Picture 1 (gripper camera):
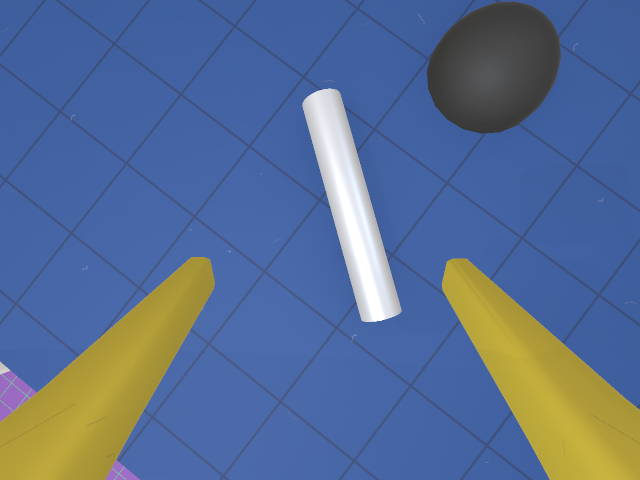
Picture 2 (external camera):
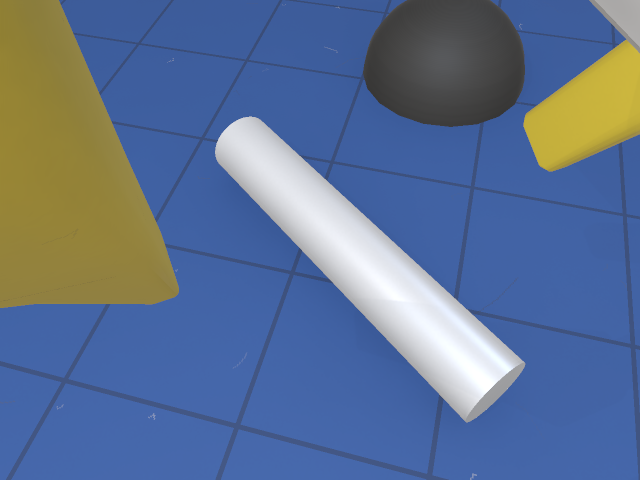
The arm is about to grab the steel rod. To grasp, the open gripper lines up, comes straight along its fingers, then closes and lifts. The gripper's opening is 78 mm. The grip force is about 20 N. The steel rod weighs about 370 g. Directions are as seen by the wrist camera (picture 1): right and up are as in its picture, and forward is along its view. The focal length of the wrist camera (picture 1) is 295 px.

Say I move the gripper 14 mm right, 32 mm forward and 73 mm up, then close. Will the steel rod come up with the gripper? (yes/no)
no
